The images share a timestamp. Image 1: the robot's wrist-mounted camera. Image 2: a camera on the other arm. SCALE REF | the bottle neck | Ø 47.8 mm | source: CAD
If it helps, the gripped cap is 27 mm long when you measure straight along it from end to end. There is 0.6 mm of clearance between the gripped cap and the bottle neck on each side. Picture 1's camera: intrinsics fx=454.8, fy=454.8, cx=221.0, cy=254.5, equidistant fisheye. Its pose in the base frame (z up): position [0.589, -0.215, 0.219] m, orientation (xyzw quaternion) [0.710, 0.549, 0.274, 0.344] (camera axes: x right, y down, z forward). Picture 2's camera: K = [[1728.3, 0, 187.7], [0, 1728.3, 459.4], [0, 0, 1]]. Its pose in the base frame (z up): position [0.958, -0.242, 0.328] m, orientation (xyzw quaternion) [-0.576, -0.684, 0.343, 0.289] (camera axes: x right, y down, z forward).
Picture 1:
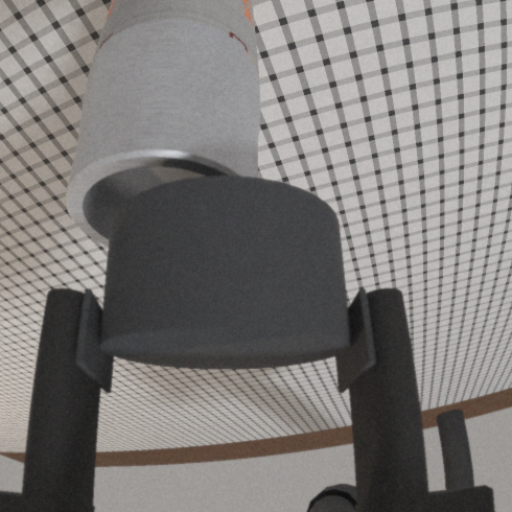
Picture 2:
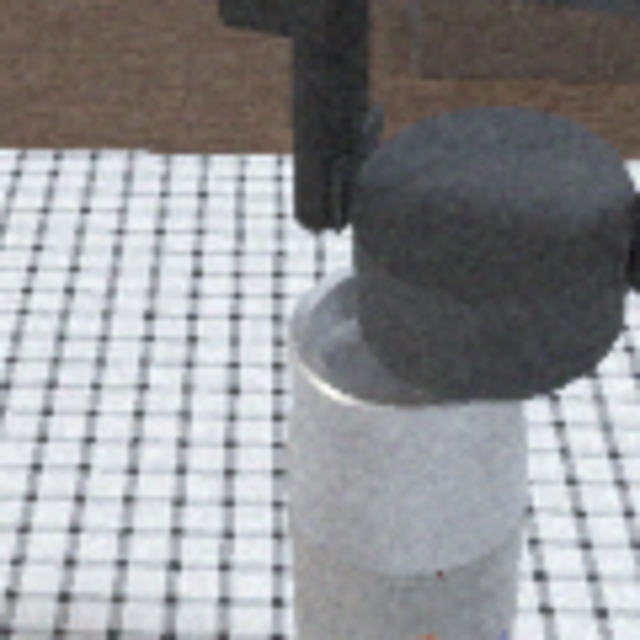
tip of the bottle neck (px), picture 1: (161, 216)
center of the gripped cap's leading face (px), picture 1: (224, 234)
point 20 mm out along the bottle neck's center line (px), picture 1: (156, 292)
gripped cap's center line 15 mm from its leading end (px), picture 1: (225, 298)
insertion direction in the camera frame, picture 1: [0.00, -0.89, 0.46]
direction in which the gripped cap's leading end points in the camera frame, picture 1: [0.00, -0.93, 0.37]
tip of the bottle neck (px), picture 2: (407, 326)
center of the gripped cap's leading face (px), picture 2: (489, 303)
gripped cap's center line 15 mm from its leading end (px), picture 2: (490, 247)
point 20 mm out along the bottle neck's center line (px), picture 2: (408, 247)
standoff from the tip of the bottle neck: 0.72 cm
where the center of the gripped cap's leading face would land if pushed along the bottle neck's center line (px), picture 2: (487, 330)
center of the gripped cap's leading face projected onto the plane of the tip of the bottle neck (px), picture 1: (224, 208)

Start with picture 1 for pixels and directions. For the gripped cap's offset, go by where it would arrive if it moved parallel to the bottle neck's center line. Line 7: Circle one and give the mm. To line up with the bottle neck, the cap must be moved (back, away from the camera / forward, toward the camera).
Back, away from the camera, 4.8 mm

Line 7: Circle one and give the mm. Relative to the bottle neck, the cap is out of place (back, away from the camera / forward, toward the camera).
Forward, toward the camera, 4.8 mm

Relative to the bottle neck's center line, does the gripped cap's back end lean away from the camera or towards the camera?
away

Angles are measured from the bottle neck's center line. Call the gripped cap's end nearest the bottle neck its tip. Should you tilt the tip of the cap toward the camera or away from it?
away
